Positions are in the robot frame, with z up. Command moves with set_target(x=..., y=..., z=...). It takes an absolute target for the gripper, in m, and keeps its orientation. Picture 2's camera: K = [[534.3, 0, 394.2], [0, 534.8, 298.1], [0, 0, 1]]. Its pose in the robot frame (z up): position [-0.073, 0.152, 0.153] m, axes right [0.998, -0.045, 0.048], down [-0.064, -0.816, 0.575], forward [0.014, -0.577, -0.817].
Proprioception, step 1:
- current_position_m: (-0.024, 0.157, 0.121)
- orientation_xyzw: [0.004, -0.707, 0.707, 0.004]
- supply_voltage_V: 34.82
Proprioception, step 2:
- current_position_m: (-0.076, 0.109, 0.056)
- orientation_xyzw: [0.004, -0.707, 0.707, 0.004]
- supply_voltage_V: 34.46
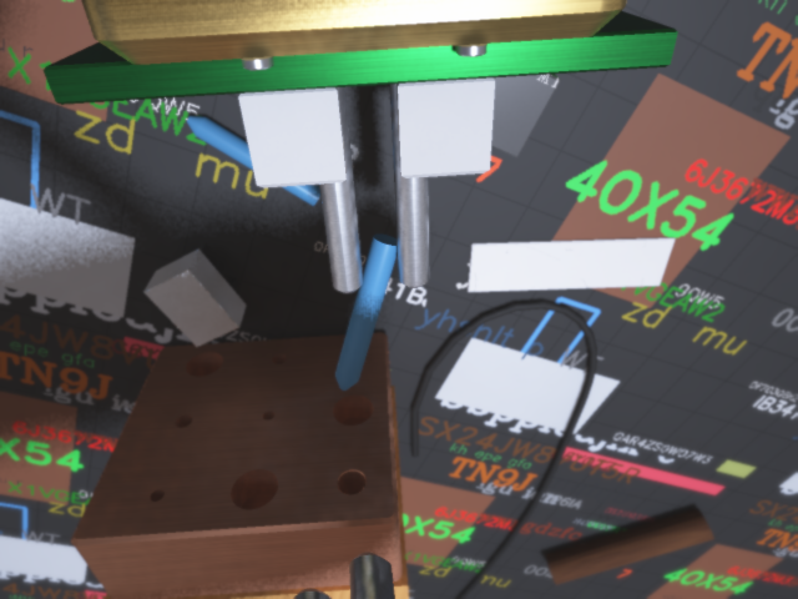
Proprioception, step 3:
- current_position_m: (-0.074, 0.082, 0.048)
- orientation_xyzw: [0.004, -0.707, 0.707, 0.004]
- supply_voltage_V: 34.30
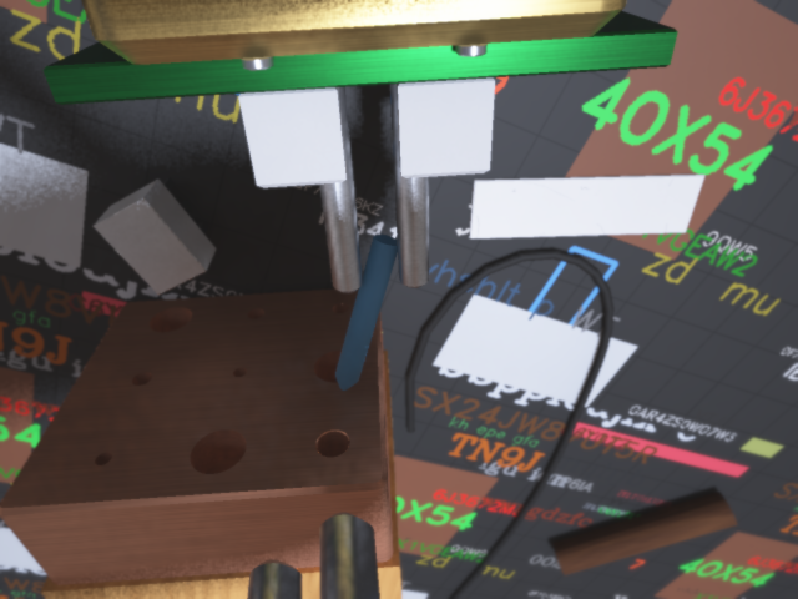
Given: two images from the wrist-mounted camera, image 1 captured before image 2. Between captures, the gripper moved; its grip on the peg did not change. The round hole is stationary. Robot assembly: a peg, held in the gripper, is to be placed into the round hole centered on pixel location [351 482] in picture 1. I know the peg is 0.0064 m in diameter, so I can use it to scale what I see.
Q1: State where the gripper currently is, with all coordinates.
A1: (-0.074, 0.082, 0.048)
